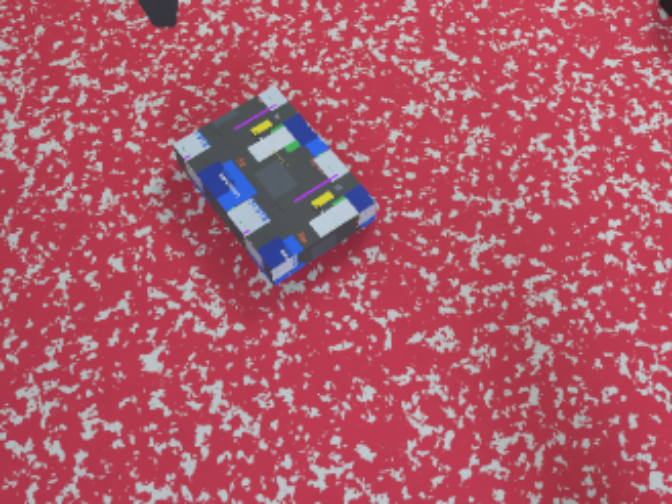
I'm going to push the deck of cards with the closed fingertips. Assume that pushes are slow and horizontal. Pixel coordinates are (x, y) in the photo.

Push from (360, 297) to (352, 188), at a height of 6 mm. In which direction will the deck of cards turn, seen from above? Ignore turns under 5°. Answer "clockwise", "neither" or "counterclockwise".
counterclockwise
